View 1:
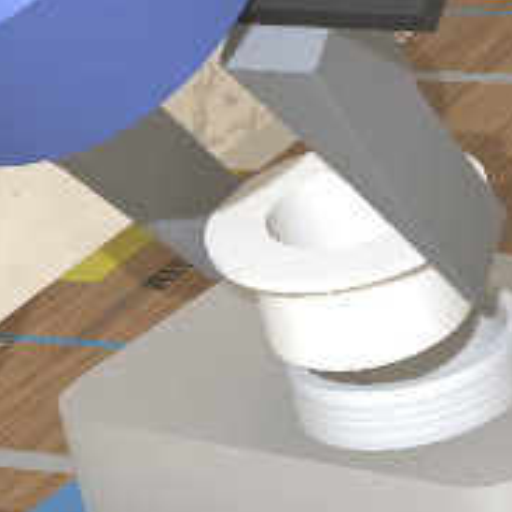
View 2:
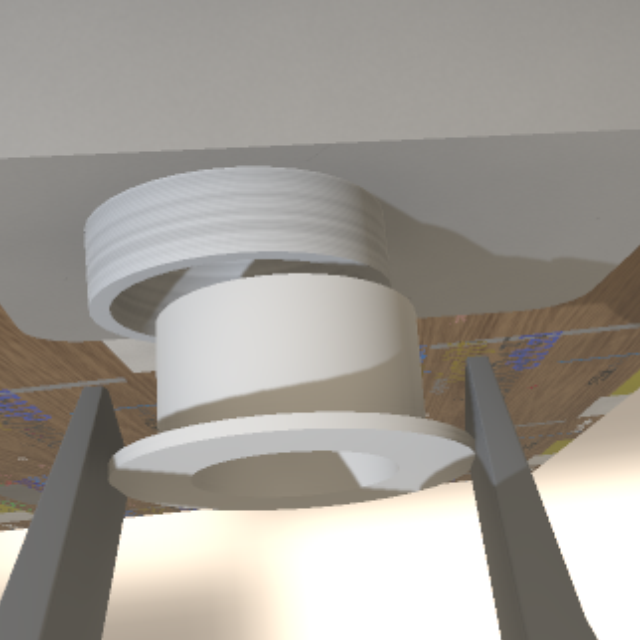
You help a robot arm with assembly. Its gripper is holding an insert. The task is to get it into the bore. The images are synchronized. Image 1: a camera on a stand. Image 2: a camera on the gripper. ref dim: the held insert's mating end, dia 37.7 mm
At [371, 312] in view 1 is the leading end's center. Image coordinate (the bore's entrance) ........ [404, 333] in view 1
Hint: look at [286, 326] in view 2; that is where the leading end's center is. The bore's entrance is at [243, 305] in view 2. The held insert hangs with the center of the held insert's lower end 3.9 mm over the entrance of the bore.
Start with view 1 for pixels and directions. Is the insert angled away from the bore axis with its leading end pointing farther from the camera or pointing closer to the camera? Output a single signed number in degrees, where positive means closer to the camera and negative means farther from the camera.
-5
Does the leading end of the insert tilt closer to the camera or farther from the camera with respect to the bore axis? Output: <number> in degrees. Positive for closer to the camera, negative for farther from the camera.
-5
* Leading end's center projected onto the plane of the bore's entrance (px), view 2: [284, 300]
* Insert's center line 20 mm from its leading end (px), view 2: [294, 459]
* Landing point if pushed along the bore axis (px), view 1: [375, 331]
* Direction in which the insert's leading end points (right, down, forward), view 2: [-0.07, -0.96, 0.27]
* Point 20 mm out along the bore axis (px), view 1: [384, 234]
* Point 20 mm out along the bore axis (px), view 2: [255, 439]
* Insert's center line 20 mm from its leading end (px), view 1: [349, 218]
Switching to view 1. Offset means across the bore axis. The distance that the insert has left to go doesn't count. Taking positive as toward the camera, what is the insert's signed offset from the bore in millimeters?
-3 mm
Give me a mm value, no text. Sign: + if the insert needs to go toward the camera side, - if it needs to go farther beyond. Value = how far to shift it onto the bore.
3
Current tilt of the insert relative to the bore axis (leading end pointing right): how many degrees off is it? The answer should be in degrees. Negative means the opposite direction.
1
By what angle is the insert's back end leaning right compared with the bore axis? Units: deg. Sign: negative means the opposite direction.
-1
